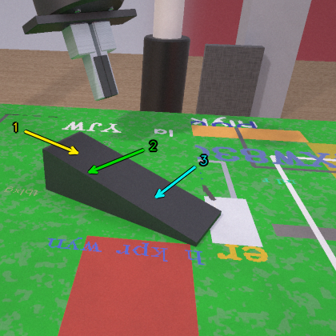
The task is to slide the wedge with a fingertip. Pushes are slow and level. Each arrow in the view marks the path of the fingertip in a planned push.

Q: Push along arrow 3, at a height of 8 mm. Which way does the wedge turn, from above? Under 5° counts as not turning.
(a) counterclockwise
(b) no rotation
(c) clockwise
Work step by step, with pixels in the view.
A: The push goes from (194, 167) to (156, 196).
In the view, it goes mostly left.
The center of mass is at (110, 181).
The push's line passes below the center of mass.
Pushing left, below the center of mass, turns it clockwise.
Answer: c
